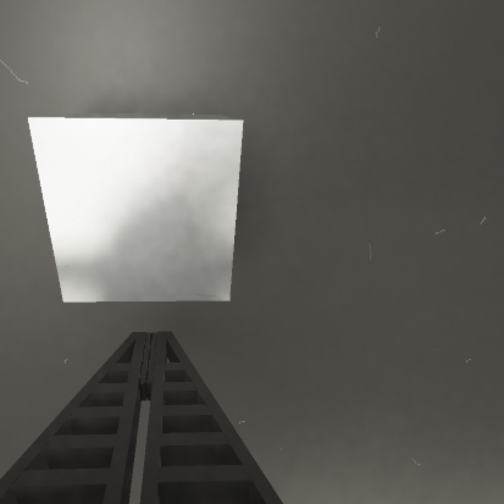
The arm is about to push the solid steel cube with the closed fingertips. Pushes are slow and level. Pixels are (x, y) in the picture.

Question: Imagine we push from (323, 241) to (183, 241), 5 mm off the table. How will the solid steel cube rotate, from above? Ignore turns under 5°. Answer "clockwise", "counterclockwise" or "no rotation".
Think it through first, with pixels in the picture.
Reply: In the picture, it goes mostly left.
The center of mass is at (150, 198). Projected to the push's height, it's at (154, 185).
The push's line passes below the center of mass.
Pushing left, below the center of mass, turns it clockwise.
Answer: clockwise
